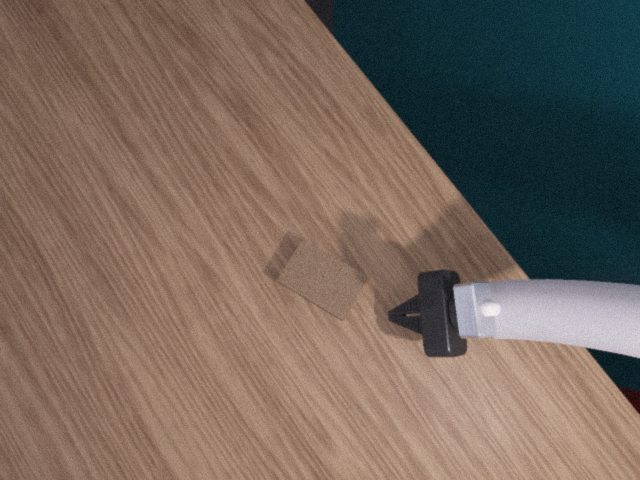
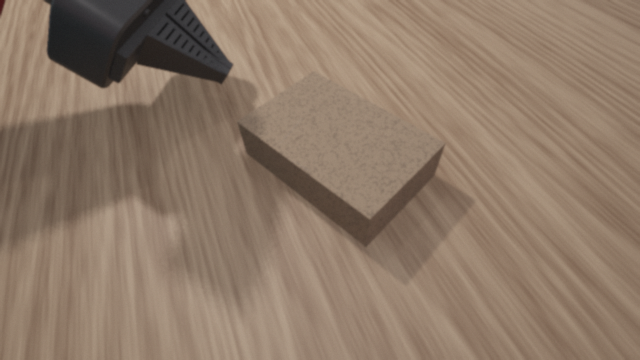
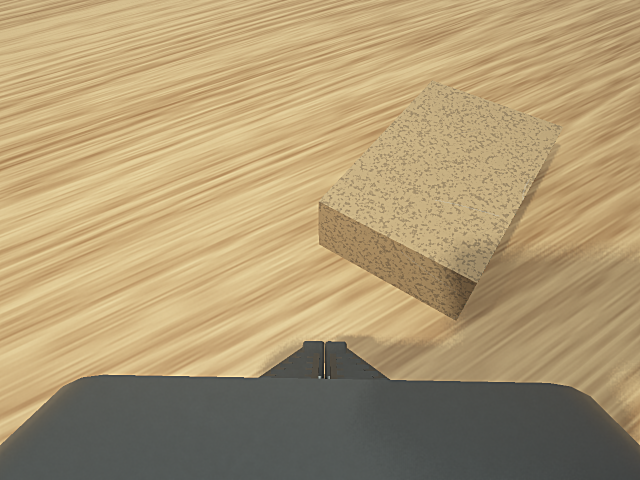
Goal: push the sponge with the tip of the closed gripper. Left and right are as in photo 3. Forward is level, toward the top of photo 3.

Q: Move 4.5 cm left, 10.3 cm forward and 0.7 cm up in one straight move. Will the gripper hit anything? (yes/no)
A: no

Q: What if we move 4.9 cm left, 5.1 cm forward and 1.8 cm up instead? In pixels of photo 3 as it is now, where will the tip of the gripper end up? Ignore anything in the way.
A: [183, 195]

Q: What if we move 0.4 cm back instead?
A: [324, 370]
